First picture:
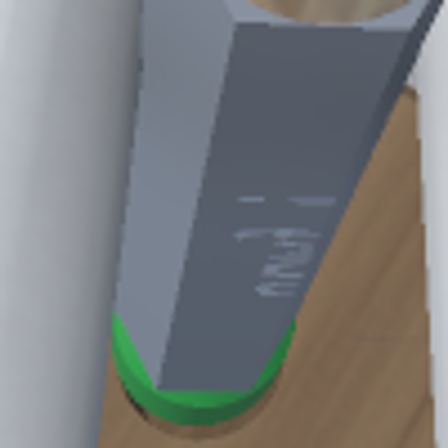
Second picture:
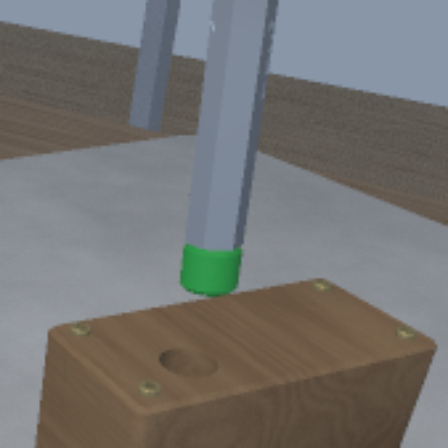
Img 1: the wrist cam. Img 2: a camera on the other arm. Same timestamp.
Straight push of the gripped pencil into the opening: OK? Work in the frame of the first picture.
No. Swing the gripped pencil's back end 5° left and 6° toward the bottom of the picture, pivoting on its bottom. Move the gripped pencil 0.6 mm toward the top of the picture. Then slide it straight in.
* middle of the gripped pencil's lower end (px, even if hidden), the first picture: [198, 340]
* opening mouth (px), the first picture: [200, 353]
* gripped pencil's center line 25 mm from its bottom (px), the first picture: [225, 245]
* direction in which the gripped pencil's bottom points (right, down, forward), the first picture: [-0.14, 0.42, 0.90]
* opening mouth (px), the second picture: [188, 362]
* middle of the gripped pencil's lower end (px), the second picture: [207, 289]
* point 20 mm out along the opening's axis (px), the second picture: [208, 270]
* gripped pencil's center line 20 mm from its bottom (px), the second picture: [221, 183]
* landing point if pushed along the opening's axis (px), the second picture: [192, 362]
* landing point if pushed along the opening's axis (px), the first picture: [205, 362]
